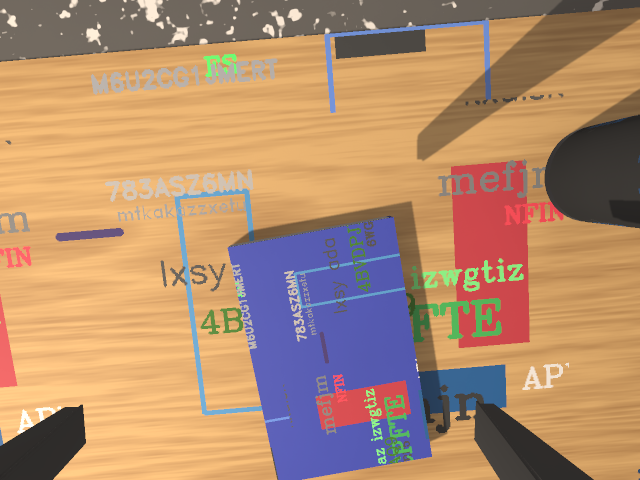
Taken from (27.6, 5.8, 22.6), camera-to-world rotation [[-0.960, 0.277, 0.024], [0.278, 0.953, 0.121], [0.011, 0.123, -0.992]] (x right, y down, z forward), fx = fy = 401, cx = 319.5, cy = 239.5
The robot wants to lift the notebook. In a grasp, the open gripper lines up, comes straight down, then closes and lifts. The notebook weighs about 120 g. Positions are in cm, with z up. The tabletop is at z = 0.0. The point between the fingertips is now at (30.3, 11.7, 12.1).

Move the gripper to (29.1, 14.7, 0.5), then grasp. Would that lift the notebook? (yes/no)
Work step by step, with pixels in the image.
Open fingertips: (239, 348) and (429, 347)
Their height above the table: 0.5 cm
Way in: clear.
The fingers overlap it by 0.7 cm from their tips.
Width at the pads: 9.3 cm
Once gripped, the pads press on it about 10° from head-on.
Weight: about 120 g
Center of mass: (333, 351), 0.2 cm horizontally from the middle of where it's gripped
The pads can hold that.
Answer: yes

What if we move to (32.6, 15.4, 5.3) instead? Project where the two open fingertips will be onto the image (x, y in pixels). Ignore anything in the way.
(151, 424) and (389, 422)

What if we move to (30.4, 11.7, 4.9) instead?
(173, 332) and (411, 331)

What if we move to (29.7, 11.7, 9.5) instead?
(147, 376) and (463, 374)

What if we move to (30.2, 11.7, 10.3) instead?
(121, 390) and (458, 387)

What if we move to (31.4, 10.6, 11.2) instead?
(56, 384) and (420, 381)

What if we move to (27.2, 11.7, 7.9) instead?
(225, 338) and (509, 336)

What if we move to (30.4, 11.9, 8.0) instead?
(147, 368) and (431, 365)
